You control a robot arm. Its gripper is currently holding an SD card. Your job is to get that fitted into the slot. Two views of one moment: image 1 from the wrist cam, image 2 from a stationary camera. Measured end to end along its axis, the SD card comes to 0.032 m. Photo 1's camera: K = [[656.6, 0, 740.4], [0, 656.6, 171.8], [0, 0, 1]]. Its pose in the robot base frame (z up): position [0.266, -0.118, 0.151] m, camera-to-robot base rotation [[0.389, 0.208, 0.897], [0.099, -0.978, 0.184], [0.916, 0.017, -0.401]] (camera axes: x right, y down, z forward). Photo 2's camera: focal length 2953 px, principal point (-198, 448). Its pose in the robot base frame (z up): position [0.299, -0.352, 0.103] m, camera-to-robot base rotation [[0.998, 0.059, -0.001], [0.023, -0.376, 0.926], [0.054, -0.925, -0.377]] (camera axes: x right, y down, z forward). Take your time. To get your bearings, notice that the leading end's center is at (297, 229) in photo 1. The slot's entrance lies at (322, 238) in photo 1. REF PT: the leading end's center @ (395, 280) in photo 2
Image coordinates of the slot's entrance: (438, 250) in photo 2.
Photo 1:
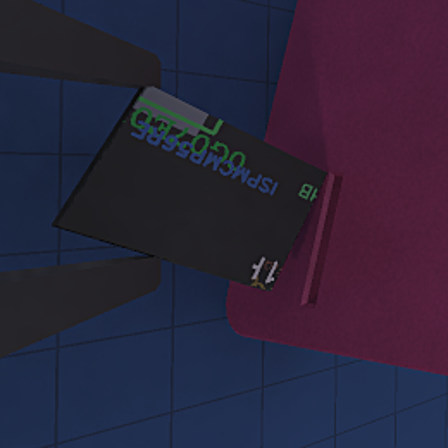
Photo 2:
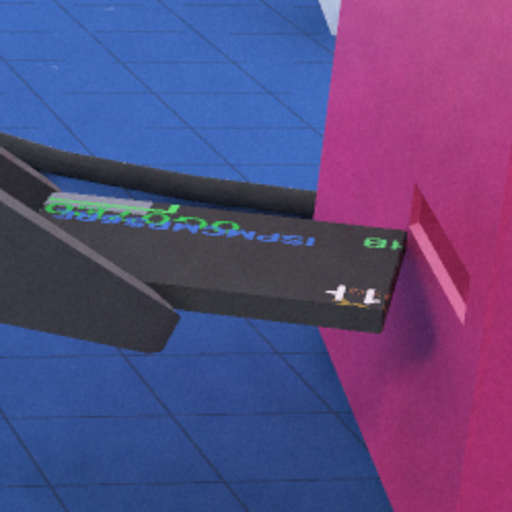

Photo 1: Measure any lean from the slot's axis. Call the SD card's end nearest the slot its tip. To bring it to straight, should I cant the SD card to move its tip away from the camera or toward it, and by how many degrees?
Tip away from the camera, 2°

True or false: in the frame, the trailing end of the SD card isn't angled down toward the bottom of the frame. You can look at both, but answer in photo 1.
True

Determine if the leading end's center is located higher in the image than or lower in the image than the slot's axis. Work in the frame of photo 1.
higher

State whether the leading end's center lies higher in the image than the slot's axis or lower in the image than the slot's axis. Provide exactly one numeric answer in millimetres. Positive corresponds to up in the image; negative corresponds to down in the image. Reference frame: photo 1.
1.0

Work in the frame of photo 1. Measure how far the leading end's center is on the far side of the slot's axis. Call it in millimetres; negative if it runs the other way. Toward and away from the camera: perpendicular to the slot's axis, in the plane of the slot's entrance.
3.3

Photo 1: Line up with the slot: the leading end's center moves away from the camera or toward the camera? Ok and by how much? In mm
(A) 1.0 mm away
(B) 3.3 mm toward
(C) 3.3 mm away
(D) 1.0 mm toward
B

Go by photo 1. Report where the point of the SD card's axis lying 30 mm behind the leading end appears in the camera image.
(116, 157)

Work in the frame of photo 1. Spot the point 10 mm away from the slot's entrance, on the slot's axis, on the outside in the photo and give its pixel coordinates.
(268, 231)

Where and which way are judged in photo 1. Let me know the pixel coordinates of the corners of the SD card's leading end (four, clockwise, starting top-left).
(321, 173), (328, 173), (271, 291), (264, 290)

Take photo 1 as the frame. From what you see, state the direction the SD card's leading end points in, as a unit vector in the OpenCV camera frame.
[0.37, 0.44, 0.82]

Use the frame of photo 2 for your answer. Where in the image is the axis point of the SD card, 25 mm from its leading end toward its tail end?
(104, 246)

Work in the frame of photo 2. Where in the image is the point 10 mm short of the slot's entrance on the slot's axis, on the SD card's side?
(319, 243)

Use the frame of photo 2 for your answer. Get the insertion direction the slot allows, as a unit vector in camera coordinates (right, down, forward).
[1.00, 0.06, 0.00]

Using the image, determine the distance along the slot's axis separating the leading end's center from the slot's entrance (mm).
3.0 mm

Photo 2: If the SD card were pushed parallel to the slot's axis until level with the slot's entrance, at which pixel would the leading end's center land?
(430, 282)

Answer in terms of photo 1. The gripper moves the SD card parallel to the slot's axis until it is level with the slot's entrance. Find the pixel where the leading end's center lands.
(312, 231)

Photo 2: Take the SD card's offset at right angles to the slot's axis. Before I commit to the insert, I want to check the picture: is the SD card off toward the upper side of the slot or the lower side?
It's off toward the lower side in the picture.

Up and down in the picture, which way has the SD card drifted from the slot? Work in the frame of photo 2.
Down
